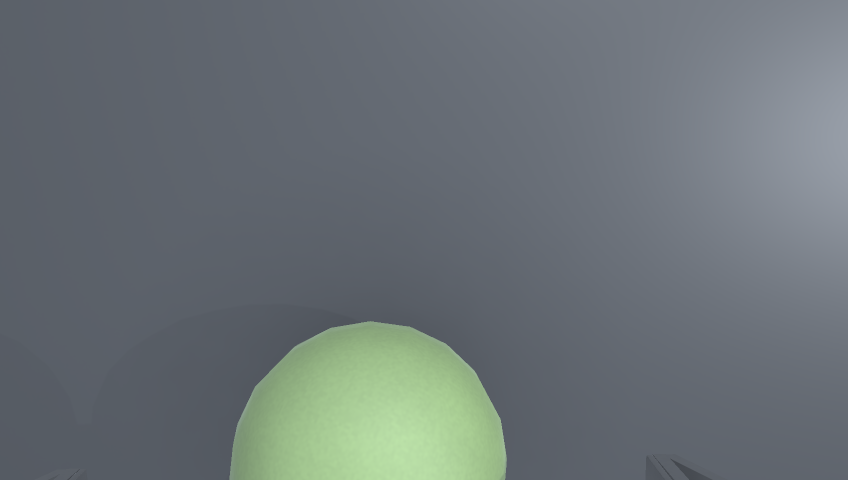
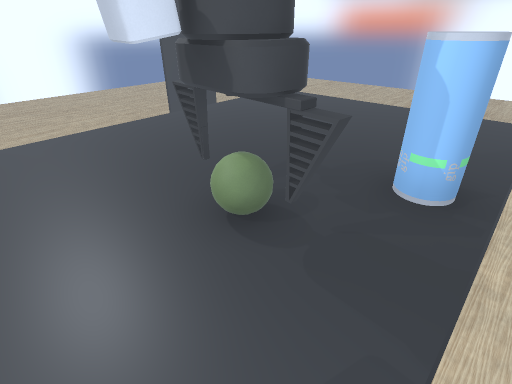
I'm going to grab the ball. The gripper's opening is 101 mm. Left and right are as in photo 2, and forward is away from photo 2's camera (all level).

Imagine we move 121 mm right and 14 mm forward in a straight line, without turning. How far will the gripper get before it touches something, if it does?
About 108 mm
